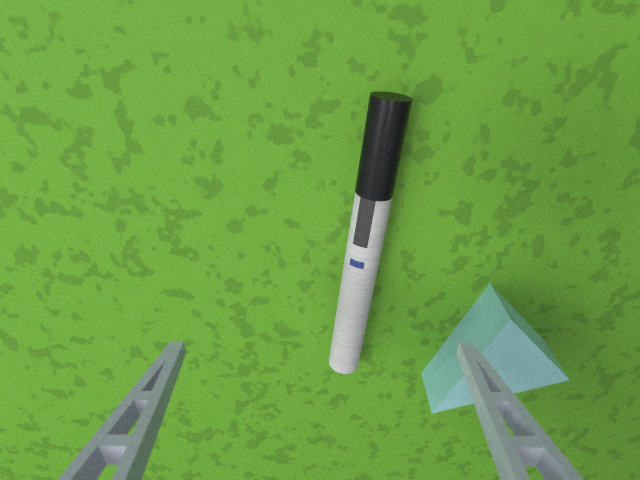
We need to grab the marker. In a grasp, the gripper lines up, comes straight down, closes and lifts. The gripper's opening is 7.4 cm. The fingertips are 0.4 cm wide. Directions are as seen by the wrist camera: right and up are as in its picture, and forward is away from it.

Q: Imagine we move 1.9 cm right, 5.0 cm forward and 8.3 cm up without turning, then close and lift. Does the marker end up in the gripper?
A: Yes

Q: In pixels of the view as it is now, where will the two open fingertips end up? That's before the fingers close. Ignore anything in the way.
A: [275, 100] and [466, 100]

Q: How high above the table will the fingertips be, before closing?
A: 0.4 cm

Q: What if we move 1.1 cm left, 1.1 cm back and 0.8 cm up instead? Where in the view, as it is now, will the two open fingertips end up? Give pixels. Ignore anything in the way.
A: [127, 327] and [429, 328]

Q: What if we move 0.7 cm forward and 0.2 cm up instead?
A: [192, 334] and [449, 334]

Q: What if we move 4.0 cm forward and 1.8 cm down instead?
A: [219, 369] and [421, 369]

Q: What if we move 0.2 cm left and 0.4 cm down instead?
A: [177, 362] and [449, 363]

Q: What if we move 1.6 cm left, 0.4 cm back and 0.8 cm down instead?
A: [119, 379] and [402, 380]

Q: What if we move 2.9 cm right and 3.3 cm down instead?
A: [291, 468] and [563, 469]

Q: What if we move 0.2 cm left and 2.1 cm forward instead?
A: [199, 330] and [430, 331]
